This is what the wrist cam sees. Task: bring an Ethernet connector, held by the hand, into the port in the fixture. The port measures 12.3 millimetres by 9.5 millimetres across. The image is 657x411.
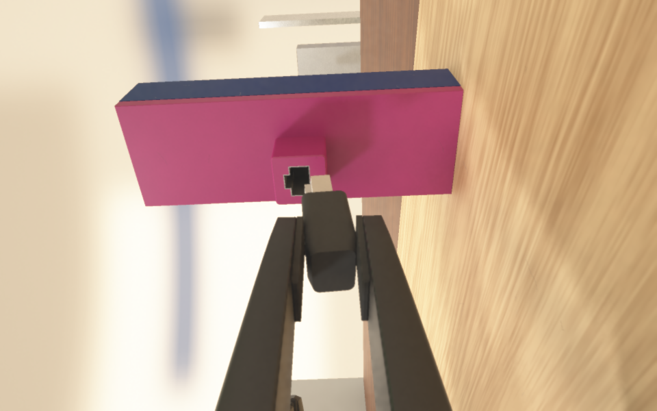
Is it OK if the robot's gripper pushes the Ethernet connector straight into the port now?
Not yet. Tilt the Ethernet connector's rear end 5° to the left, pivoting on its leading end. Shift the Ethernet connector 7.6 mm to the left and 3.8 mm away from the viewer. Then slide it straight in.
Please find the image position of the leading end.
[320, 189]
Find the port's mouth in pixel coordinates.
[300, 181]
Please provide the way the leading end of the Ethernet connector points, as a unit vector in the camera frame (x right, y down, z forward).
[-0.10, -0.57, 0.82]
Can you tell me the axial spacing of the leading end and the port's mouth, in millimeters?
11.5 mm
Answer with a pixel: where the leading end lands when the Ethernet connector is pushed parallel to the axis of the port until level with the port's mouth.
[320, 173]
